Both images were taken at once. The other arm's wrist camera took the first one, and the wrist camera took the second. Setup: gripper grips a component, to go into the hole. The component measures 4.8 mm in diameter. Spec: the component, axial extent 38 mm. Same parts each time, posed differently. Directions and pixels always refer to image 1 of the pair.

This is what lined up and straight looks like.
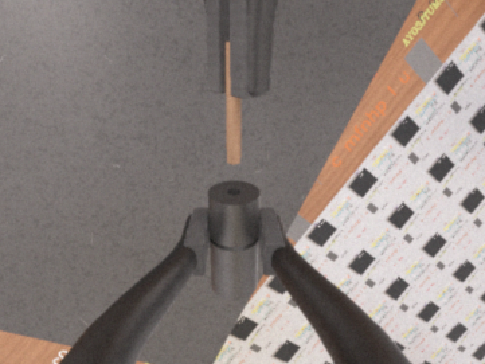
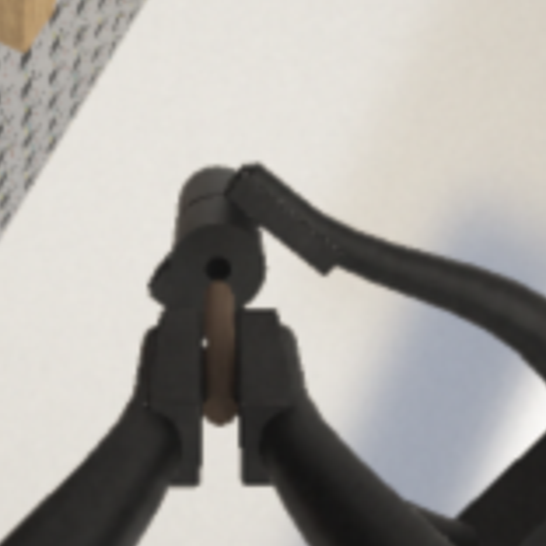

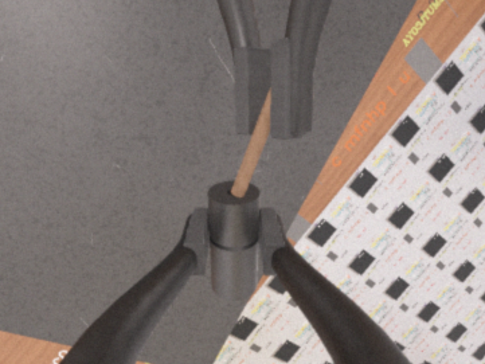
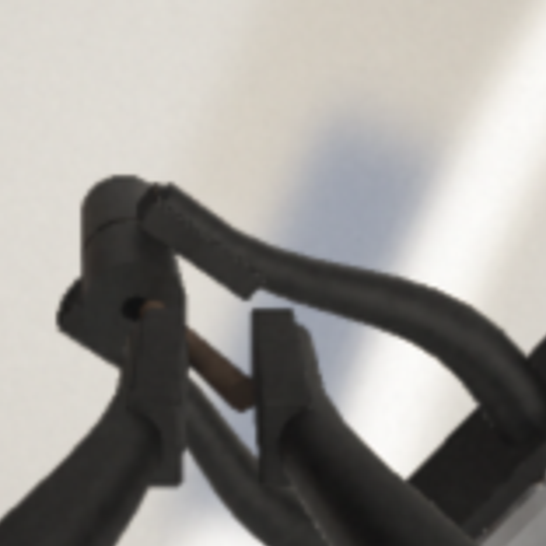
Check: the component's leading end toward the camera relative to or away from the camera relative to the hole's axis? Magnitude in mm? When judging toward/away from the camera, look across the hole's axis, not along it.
toward, 2.6 mm
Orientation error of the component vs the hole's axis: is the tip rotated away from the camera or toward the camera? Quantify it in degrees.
away, 4 degrees
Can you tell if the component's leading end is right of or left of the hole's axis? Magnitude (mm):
right, 1.3 mm
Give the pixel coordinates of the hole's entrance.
(233, 191)
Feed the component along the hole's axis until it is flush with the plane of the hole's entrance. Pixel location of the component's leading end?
(237, 195)
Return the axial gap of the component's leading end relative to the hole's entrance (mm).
0.9 mm

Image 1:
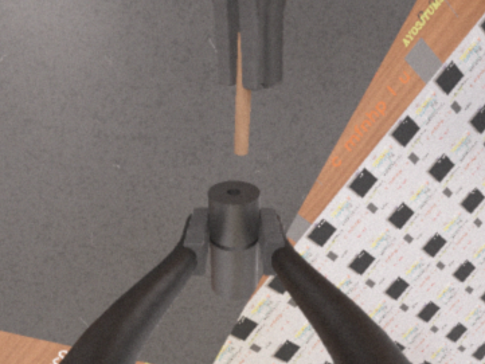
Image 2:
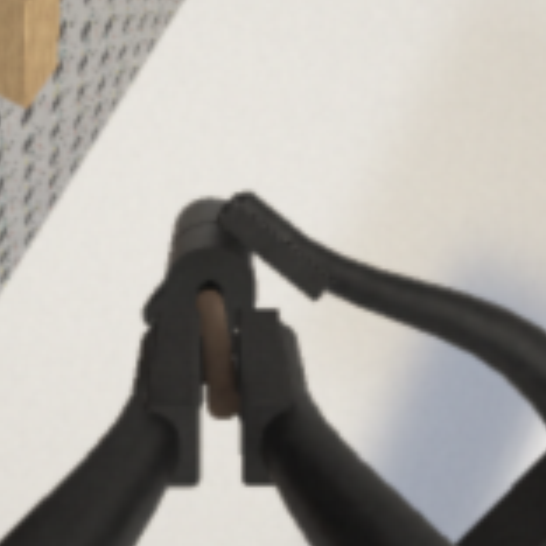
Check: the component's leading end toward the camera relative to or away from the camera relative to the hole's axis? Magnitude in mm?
away, 2.1 mm
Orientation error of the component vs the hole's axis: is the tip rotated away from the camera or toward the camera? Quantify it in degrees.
away, 2 degrees
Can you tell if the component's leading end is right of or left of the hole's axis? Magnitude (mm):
right, 2.5 mm
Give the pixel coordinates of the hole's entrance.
(233, 191)
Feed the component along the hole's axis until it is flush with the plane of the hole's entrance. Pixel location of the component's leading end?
(240, 189)
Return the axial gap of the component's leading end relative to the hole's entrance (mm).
14.3 mm

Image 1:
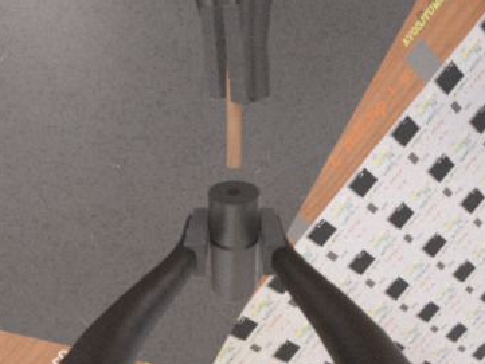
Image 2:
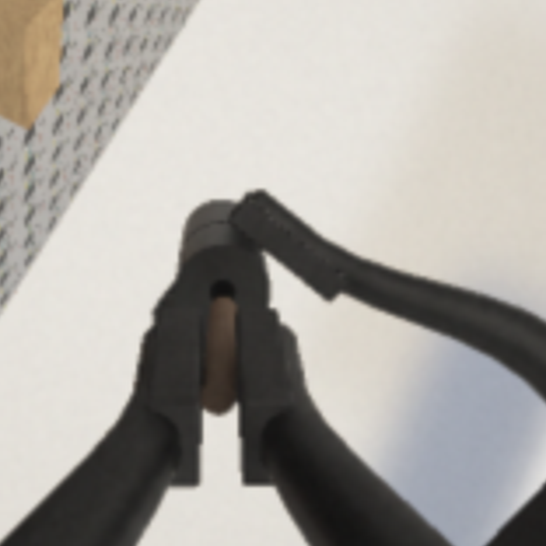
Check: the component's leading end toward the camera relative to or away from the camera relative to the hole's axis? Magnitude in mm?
away, 0.1 mm
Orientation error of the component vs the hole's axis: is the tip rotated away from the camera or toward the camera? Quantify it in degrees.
toward, 2 degrees
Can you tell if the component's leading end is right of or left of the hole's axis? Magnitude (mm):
right, 0.1 mm
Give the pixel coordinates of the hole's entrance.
(233, 191)
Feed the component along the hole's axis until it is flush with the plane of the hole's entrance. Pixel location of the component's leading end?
(234, 191)
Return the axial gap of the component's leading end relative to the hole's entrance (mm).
10.3 mm

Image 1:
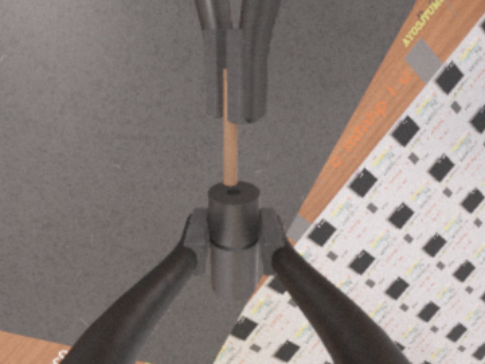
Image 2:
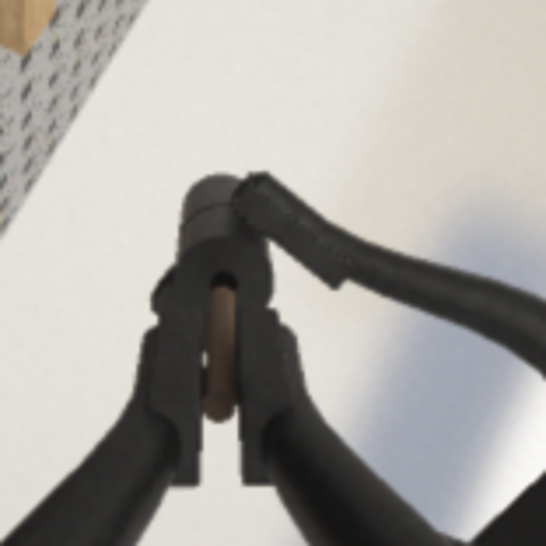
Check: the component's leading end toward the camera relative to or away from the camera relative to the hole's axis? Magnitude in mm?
toward, 0.5 mm
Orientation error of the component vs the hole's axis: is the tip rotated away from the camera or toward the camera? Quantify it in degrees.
toward, 2 degrees
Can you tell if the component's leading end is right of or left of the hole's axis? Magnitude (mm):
left, 1.3 mm
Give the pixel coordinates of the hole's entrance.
(233, 191)
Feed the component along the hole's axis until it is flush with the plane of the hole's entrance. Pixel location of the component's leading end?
(230, 192)
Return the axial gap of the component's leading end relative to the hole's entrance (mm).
3.8 mm

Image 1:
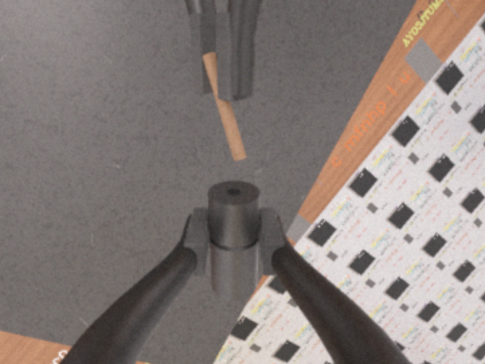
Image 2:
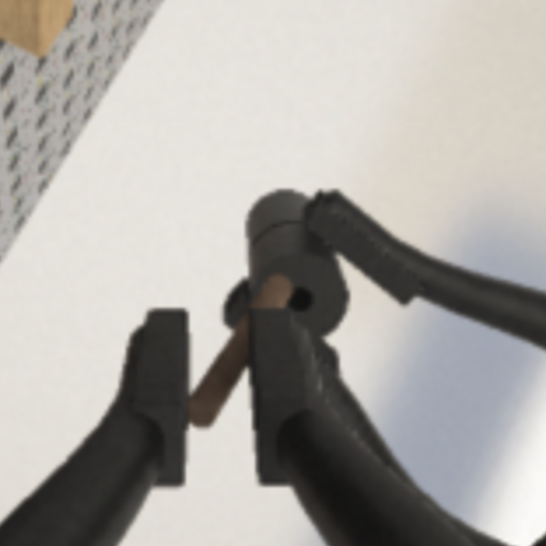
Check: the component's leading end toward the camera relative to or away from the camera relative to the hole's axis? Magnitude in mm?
away, 7.7 mm
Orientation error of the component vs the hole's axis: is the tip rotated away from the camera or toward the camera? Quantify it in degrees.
toward, 13 degrees
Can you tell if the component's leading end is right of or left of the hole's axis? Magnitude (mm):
right, 2.3 mm
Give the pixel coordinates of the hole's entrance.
(233, 191)
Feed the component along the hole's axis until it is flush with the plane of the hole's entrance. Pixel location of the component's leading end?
(240, 182)
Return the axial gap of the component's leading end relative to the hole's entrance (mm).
9.7 mm
